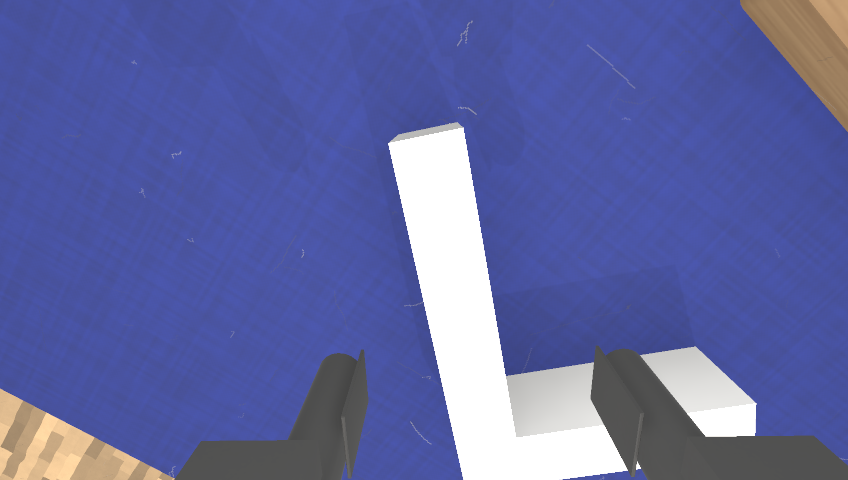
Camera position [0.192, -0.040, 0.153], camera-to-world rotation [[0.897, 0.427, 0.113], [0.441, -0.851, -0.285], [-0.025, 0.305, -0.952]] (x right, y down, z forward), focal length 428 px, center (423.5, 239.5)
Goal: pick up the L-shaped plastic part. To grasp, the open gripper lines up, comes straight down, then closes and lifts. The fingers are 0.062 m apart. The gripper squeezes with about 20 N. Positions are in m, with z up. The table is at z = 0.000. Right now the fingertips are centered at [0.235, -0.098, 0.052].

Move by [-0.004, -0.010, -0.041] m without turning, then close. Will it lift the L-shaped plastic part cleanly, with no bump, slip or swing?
Yes

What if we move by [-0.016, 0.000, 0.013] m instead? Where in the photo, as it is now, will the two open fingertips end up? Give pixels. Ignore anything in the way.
[300, 382] and [556, 379]

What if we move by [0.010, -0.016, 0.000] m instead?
[375, 430] and [591, 428]

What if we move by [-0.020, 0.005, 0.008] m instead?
[299, 347] and [548, 343]

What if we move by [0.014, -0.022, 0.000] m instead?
[379, 451] and [591, 449]

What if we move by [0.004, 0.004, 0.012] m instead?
[378, 400] and [631, 397]
